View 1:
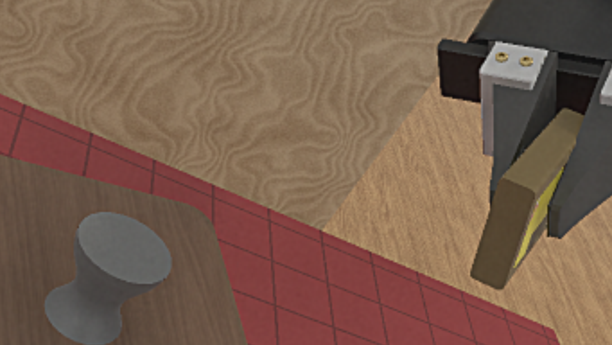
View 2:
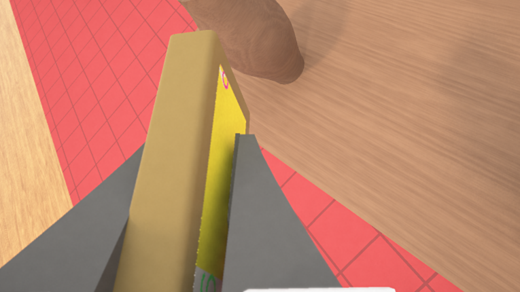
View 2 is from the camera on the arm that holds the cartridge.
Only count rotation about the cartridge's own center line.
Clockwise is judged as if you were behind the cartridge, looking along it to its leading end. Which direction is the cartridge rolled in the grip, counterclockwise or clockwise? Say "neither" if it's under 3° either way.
Counterclockwise
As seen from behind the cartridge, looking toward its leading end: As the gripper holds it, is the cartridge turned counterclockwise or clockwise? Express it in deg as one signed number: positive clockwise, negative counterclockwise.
-11
